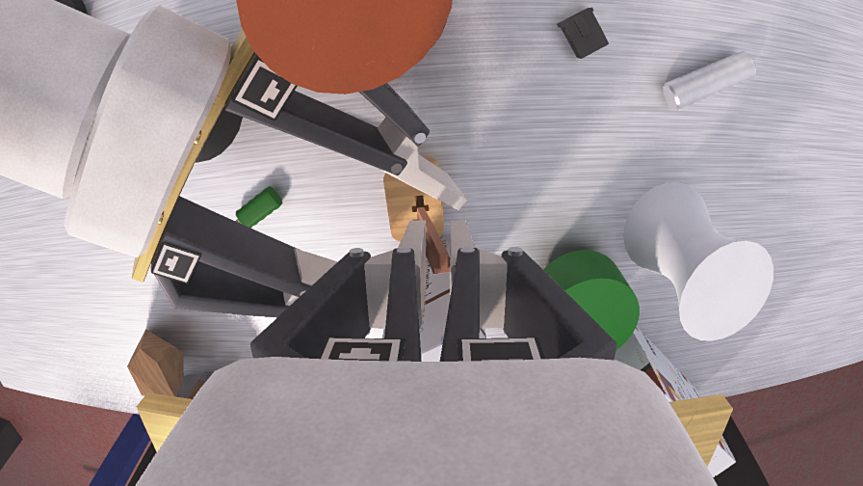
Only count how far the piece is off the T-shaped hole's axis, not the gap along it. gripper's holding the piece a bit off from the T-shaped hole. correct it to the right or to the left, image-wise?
to the left

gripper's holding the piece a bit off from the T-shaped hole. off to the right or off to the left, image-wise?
to the right

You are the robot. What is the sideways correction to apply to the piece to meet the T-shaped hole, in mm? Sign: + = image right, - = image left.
-1 mm

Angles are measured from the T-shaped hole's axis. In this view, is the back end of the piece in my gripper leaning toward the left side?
No

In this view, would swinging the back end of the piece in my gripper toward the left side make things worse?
No

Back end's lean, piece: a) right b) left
a

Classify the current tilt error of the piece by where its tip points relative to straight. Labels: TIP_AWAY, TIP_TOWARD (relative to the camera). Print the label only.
TIP_AWAY

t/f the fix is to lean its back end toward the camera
false

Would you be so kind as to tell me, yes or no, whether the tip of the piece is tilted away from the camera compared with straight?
Yes

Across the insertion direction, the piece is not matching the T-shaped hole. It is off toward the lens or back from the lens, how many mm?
Toward the lens, 4 mm.
